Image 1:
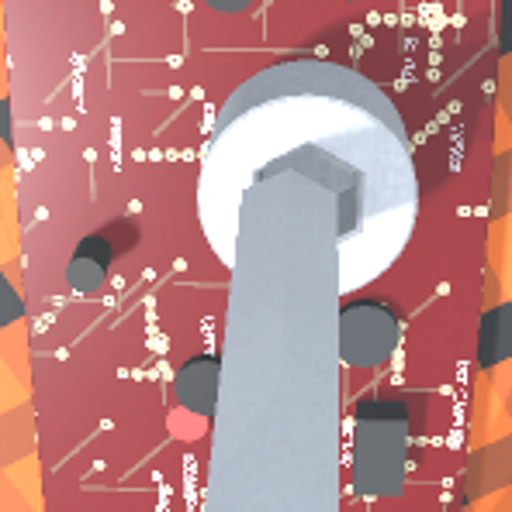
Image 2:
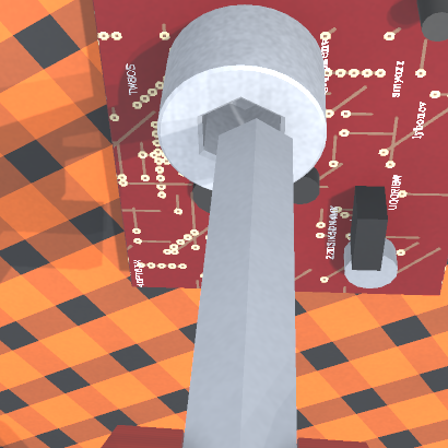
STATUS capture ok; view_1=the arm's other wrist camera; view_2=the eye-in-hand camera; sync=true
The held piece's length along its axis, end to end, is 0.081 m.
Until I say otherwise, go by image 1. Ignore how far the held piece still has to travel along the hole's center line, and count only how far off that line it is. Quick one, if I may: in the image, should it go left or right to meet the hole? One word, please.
right

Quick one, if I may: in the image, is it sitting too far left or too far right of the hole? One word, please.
left

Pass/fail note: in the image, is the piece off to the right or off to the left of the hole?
Off to the left

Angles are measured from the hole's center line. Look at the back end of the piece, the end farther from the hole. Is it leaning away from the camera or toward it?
Away

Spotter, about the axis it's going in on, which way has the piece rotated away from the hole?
Clockwise
